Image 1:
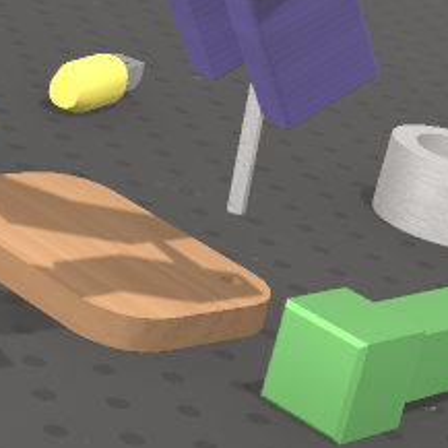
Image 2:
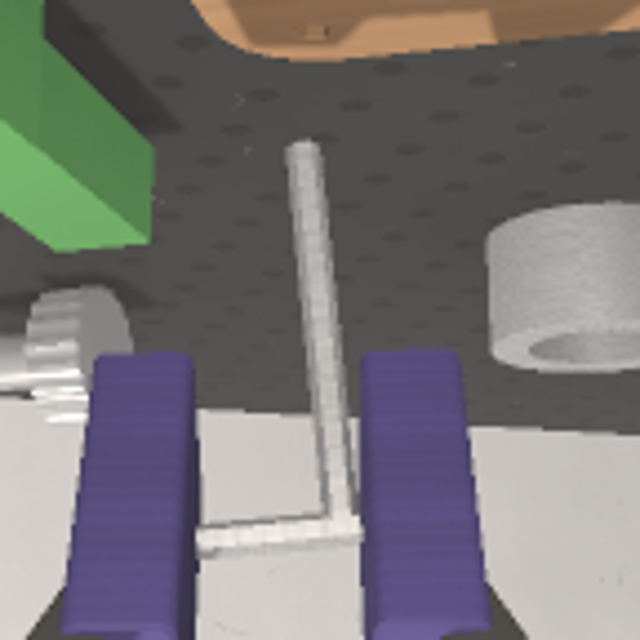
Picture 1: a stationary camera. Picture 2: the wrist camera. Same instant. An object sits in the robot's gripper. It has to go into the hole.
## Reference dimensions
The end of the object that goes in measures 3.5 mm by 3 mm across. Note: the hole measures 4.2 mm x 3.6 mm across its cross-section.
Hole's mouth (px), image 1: (231, 280)
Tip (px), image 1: (235, 212)
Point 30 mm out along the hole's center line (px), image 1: (270, 134)
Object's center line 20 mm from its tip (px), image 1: (255, 110)
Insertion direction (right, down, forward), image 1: [-0.26, 0.94, 0.21]
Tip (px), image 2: (302, 145)
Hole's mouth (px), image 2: (311, 32)
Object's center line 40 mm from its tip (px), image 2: (342, 532)
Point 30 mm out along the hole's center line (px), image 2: (314, 302)
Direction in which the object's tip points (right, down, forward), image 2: [-0.09, -0.95, 0.28]
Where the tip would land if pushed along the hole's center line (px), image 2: (301, 15)
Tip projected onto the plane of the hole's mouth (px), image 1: (217, 282)
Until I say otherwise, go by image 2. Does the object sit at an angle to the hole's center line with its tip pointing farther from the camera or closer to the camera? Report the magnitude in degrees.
Farther, 1 degree
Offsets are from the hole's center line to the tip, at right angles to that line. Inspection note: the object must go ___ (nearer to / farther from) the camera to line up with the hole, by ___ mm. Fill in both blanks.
Farther from, 4.1 mm
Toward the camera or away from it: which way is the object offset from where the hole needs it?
Toward
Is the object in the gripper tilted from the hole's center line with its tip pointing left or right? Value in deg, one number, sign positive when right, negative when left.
-5
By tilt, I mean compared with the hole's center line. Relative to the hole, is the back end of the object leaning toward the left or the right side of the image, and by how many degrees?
Toward the right side, 5 degrees
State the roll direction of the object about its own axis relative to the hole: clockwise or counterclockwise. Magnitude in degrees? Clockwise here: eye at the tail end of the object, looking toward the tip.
Unclear from this view: somewhere between 18 degrees clockwise and 14 degrees counterclockwise. A closer look or another angle would help.
